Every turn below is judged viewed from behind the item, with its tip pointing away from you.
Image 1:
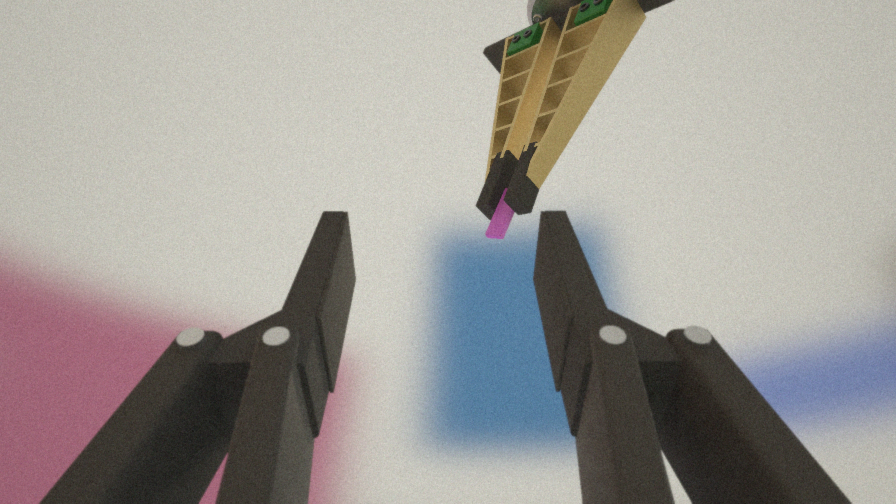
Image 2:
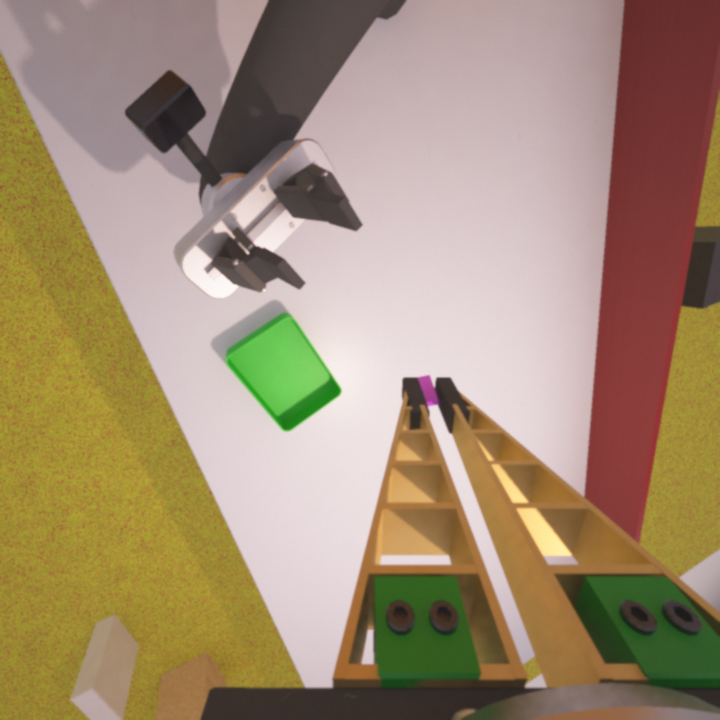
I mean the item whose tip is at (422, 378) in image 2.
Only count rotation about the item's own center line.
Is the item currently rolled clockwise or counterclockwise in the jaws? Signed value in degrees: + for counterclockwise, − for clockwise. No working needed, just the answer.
13

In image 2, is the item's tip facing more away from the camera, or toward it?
Away

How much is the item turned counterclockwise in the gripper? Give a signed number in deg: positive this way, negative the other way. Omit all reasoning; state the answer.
13
